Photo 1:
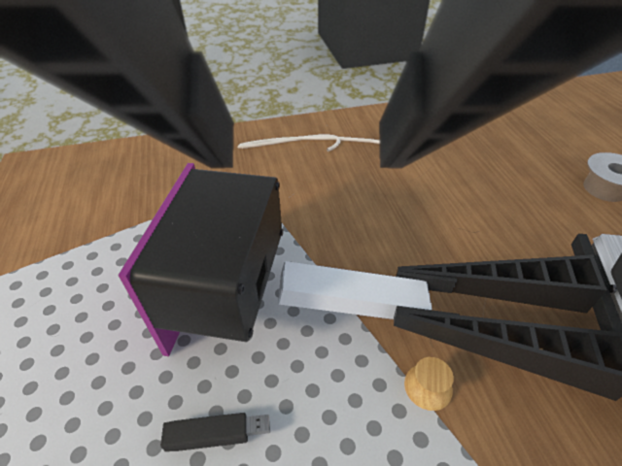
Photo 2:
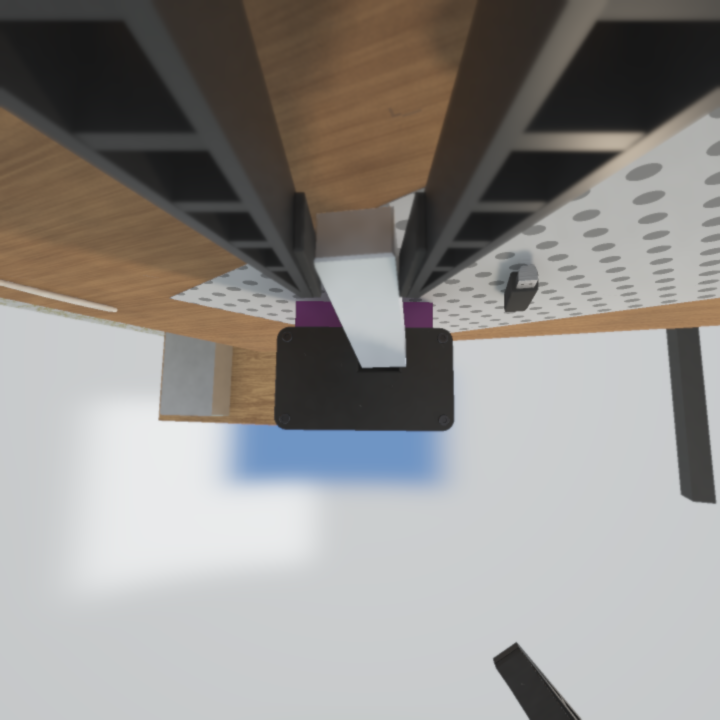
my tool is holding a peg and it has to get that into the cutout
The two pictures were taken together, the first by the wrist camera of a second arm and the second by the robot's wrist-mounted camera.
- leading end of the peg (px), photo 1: (280, 282)
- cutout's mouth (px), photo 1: (262, 277)
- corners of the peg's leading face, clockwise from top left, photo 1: (283, 262), (281, 289), (278, 302), (280, 276)
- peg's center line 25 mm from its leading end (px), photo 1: (324, 288)
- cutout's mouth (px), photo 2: (379, 355)
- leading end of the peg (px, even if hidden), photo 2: (383, 352)
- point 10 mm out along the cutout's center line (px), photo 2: (380, 352)
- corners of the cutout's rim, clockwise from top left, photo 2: (358, 339), (399, 340), (399, 370), (358, 370)
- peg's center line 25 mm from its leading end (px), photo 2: (378, 330)
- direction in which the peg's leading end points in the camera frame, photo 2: [0.15, 0.32, 0.94]
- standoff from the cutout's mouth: 11.3 mm
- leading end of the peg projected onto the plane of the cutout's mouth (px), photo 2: (382, 355)
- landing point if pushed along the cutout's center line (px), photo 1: (261, 279)
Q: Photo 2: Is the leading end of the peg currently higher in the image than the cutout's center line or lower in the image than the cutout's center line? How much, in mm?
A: 0.1 mm lower
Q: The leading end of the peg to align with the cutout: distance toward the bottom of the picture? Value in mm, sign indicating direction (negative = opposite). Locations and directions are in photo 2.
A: -0.1
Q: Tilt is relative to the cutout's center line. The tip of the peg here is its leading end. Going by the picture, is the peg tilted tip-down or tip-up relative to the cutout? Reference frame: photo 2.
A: tip-down
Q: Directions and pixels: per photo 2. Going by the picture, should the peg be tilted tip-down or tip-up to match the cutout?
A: tip-up
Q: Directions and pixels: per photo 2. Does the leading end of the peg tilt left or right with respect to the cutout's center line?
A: right
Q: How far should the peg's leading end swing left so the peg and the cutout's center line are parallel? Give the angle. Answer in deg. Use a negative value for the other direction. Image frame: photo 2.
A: 8.4
